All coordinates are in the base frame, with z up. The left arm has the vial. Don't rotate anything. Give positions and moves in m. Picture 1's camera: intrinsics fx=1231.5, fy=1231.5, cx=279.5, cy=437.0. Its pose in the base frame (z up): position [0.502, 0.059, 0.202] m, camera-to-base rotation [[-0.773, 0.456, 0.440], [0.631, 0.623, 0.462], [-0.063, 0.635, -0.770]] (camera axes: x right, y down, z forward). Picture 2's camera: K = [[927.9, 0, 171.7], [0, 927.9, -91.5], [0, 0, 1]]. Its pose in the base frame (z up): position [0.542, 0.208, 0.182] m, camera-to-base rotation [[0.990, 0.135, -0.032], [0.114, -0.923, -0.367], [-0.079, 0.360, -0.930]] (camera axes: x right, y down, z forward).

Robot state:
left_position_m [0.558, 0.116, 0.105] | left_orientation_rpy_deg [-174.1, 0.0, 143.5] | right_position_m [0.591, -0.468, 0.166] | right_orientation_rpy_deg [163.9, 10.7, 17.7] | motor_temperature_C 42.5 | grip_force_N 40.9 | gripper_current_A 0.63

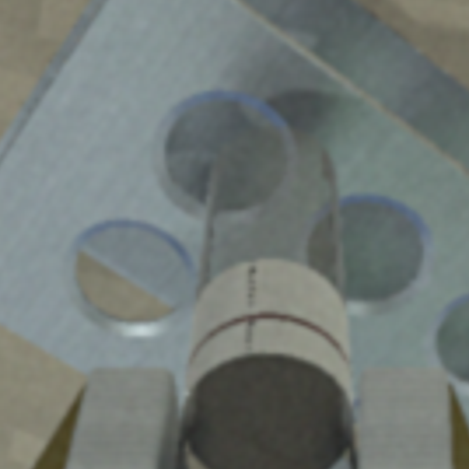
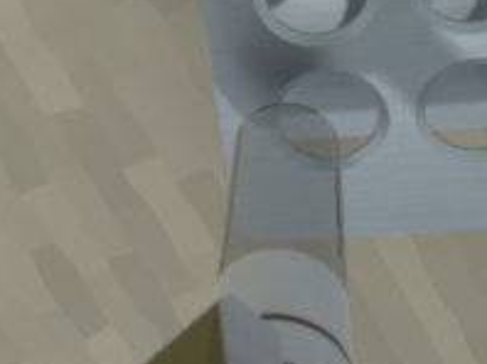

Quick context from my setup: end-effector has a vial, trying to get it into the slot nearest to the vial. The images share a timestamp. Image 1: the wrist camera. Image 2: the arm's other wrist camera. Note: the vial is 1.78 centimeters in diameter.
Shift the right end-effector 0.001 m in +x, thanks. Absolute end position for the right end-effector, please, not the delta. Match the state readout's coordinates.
[0.592, -0.468, 0.166]
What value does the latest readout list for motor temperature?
42.5 C
